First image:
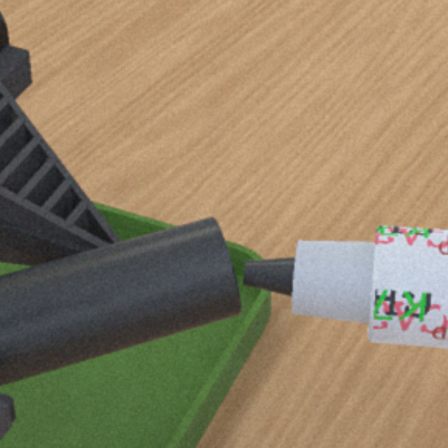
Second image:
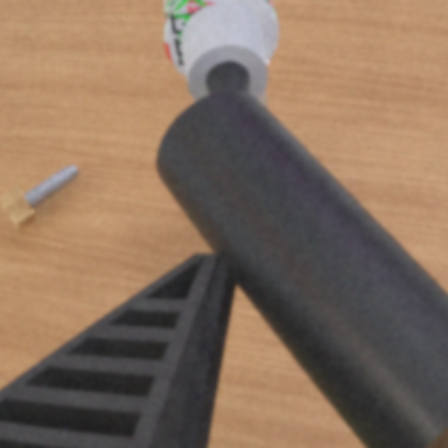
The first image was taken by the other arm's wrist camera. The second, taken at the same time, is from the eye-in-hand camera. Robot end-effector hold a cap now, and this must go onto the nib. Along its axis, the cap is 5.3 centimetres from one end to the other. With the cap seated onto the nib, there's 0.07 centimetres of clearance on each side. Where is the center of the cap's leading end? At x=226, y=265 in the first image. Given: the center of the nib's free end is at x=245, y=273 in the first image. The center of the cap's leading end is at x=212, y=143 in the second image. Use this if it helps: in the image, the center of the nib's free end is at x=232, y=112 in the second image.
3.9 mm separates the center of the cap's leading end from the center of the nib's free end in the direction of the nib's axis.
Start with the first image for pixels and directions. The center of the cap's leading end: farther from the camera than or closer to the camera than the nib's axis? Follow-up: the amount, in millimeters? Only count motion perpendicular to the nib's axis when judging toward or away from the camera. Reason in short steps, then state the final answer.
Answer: The first image: leading end at x=226, y=265, nib at x=245, y=273
The second image: leading end at x=212, y=143, nib at x=232, y=112
Let g be the gap along the axis, d the offset away from the first image's camera, and s the offset downward in the first image
s ≈ -1.2 mm
In the first image it looks 3.4 mm out along the axis: 0.99 g - 0.11 d = 3.4
In the second image it looks -3.6 mm across the axis (right is positive): -0.7 d + 0.71 s = -3.6
Solving: g = 3.9 mm, d = 3.9 mm
Final answer: 3.9 mm farther
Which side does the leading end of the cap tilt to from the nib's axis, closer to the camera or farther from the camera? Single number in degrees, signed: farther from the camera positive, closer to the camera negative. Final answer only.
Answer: 14
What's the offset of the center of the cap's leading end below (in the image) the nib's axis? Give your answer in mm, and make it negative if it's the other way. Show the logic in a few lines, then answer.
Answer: Leading end at x=226, y=265, nib at x=245, y=273
Gap along the axis ≈ 3.9 mm
Pushed straight on, it lands at x=248, y=266
Its miss has a component of 6.5 px up in the image
Scale that way ≈ 5.58 px/mm
Offset = 6.5 / 5.58 = 1.2 mm
Final answer: -1.2
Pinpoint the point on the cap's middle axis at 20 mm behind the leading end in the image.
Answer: x=118, y=296
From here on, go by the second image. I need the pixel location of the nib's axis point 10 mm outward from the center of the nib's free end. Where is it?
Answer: x=239, y=155
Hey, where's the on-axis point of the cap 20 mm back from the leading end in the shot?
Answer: x=287, y=232
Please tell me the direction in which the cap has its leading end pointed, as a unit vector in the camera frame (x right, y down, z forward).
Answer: [-0.62, -0.65, 0.44]
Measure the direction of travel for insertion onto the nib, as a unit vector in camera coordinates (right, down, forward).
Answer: [-0.25, -0.73, 0.64]
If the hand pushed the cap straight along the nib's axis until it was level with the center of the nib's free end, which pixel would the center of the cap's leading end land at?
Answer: x=210, y=127
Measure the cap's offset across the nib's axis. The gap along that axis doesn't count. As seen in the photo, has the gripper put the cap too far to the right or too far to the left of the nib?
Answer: It has put it too far to the left.
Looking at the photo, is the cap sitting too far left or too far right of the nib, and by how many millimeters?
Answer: Too far left, 3.6 mm
